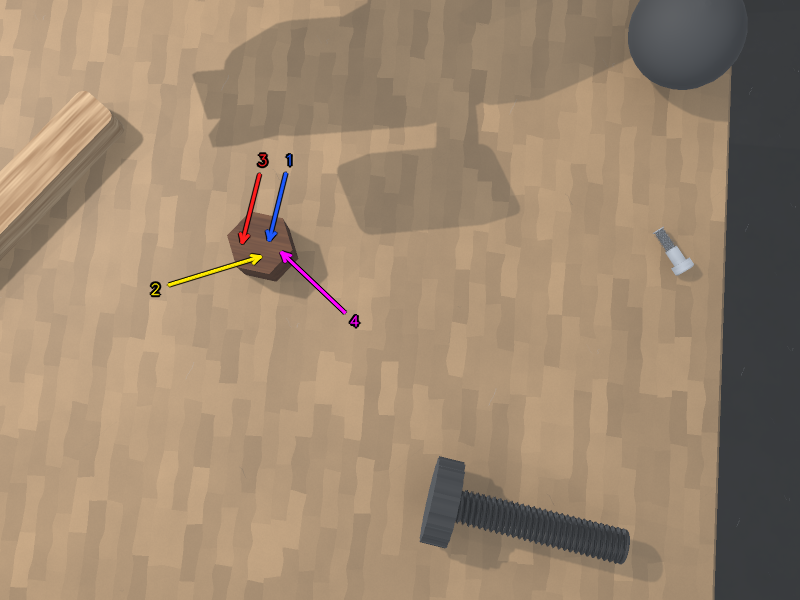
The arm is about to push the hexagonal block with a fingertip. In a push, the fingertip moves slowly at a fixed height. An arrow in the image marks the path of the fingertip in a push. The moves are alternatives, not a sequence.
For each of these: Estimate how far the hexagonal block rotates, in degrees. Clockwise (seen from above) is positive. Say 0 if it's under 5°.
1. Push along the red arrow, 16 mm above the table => -30
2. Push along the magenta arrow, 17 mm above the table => -25
